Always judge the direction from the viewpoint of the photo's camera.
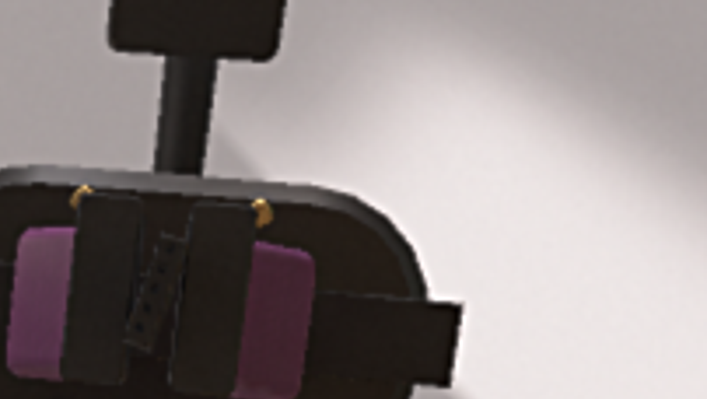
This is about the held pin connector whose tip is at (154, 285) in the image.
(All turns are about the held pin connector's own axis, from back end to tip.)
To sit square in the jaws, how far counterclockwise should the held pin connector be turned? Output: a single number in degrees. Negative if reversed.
13.9
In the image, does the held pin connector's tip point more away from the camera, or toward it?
toward
